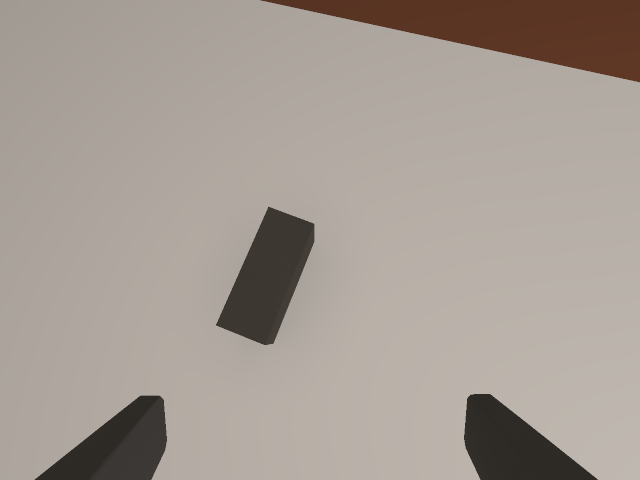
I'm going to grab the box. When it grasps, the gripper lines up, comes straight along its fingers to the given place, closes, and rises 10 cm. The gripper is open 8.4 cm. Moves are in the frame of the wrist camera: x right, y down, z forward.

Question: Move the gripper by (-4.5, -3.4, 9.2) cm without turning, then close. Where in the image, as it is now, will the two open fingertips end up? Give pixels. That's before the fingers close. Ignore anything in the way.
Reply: (150, 270) and (311, 270)

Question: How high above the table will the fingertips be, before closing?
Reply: 1.3 cm

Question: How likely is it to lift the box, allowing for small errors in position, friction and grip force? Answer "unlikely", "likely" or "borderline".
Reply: likely
